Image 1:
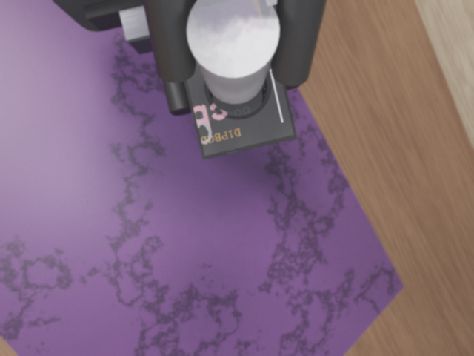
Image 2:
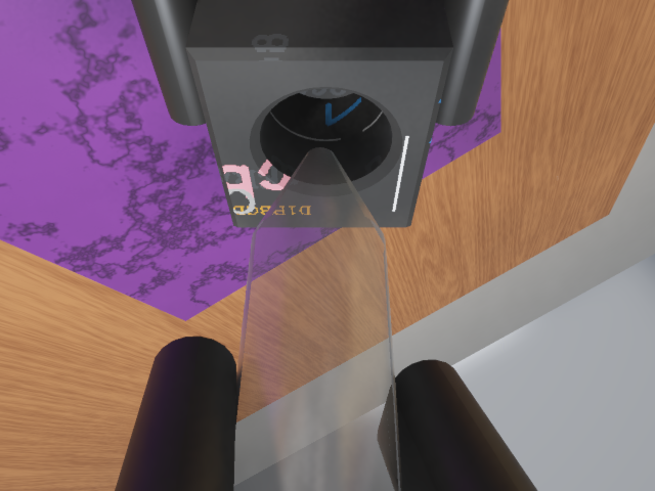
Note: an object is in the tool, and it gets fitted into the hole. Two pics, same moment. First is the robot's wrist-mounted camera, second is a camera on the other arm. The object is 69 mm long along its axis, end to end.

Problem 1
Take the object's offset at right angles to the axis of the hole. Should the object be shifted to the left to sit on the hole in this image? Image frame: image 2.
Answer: No
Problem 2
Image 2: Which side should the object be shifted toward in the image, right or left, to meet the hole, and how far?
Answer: Right, 1.1 mm
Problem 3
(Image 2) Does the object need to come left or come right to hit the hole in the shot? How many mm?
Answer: Right, 1.1 mm
